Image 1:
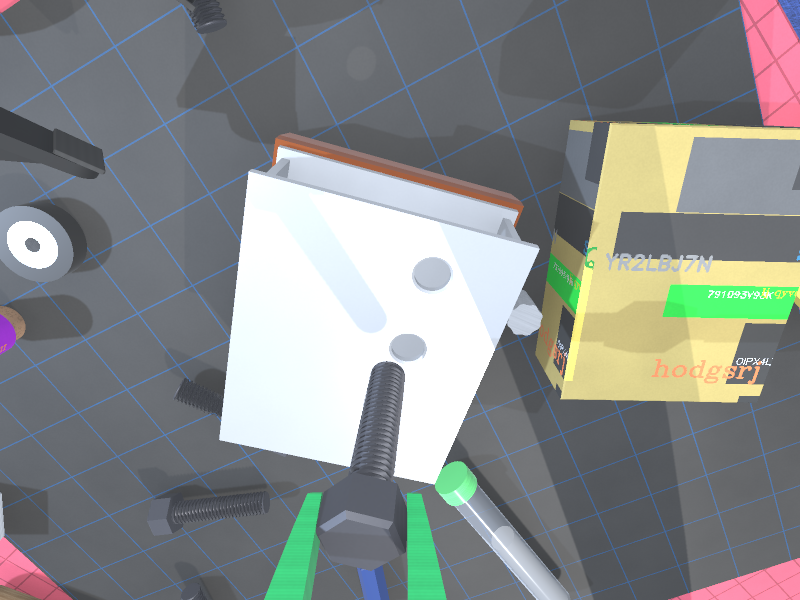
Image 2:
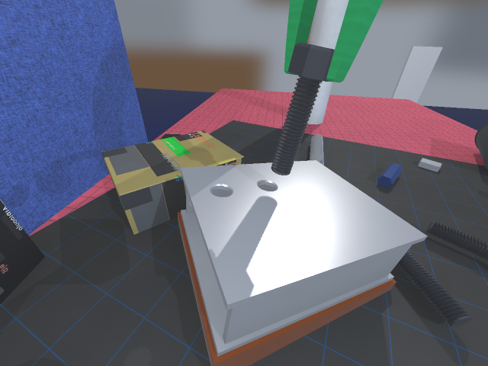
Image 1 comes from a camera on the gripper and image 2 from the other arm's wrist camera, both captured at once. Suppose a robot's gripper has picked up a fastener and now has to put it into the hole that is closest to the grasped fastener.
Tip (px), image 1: (388, 374)
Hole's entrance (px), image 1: (407, 349)
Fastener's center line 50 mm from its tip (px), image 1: (367, 500)
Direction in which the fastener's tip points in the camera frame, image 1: [0.08, -0.49, 0.87]
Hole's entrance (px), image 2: (267, 185)
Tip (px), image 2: (280, 170)
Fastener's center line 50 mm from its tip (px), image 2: (310, 78)
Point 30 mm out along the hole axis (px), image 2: (278, 141)
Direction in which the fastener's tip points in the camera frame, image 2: [-0.18, 0.82, 0.55]
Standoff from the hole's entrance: 14 mm
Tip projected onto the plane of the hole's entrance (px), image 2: (275, 190)
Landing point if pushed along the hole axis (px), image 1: (390, 350)
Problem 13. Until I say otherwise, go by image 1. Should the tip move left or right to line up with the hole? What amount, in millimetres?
Right, 6 mm
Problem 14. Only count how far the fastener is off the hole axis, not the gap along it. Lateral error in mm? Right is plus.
-6 mm
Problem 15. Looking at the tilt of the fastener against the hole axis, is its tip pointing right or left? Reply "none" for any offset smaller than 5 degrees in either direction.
none
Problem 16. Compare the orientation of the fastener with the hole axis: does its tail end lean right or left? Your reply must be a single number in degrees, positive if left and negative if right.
3
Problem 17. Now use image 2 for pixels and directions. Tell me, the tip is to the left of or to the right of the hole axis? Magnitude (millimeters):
Right, 5 mm
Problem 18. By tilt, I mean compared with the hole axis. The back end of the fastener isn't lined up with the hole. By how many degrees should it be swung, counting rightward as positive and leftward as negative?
-3°
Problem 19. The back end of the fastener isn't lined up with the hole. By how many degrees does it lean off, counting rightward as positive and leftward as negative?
+3°
